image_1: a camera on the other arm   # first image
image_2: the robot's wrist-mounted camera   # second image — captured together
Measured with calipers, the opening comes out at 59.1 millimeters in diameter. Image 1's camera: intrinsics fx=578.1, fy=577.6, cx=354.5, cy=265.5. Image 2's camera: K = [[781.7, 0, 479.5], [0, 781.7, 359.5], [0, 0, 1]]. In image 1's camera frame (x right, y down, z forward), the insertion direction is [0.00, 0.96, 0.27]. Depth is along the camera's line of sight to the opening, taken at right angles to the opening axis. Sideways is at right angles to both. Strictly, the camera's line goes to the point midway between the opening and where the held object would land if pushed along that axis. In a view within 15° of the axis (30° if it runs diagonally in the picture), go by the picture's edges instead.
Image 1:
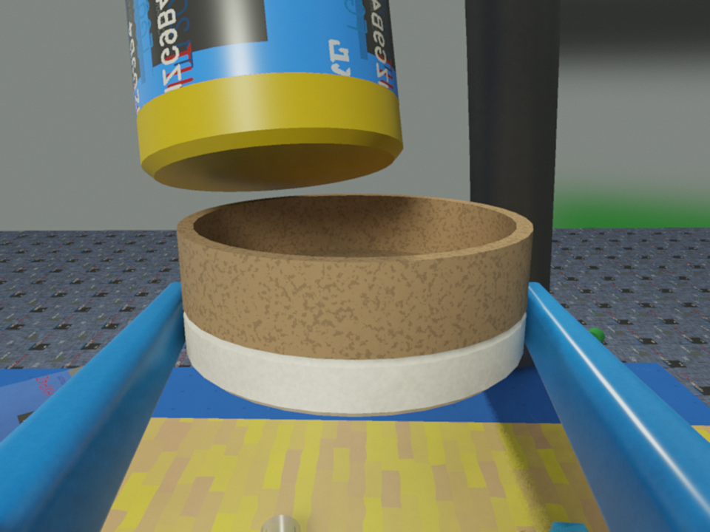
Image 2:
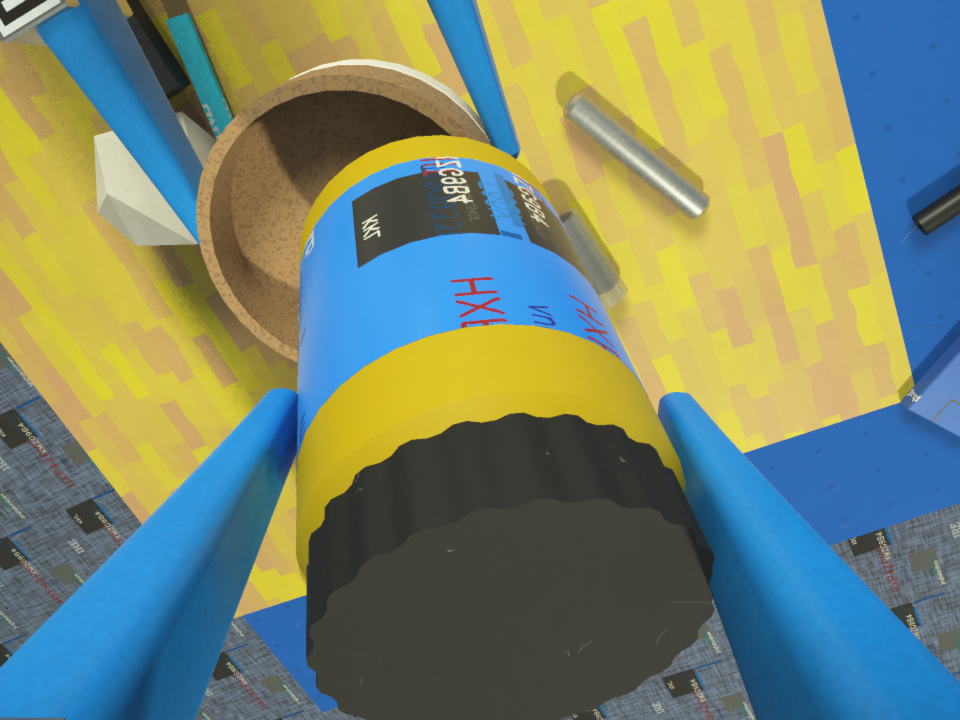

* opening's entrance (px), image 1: (354, 218)
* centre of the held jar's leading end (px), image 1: (277, 171)
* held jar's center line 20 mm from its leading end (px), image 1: (267, 71)
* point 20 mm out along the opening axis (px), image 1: (354, 108)
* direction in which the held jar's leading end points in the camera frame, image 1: [0.10, 1.00, -0.01]
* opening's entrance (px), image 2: (353, 240)
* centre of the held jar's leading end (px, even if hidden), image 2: (431, 253)
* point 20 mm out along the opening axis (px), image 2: (333, 276)
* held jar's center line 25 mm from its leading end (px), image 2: (449, 331)
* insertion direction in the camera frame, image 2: [0.04, -0.47, 0.88]
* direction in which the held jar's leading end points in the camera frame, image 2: [-0.17, -0.63, 0.76]
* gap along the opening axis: 7.9 mm
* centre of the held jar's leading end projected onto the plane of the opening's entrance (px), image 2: (435, 240)
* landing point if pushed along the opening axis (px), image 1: (278, 211)
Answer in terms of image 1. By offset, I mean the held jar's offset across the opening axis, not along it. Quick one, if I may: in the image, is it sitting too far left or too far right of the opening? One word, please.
left
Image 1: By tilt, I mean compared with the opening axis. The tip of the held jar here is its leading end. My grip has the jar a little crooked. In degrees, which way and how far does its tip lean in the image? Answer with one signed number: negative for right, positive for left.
-5°
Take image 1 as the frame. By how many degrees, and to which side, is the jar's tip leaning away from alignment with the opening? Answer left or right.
5 degrees, right
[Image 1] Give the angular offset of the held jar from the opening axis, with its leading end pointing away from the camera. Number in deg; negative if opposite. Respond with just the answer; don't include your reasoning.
-16
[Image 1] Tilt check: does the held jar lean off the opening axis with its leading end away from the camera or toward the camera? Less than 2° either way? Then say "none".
toward
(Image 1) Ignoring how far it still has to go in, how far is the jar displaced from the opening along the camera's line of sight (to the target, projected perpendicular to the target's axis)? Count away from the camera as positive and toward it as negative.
+8.1 mm
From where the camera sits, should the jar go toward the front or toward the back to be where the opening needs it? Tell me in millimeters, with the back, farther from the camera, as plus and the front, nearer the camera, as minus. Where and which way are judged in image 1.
-8.1 mm
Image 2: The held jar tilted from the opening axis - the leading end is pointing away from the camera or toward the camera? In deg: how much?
toward, 6°
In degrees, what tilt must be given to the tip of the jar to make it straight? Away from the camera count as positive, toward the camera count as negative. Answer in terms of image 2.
+6°
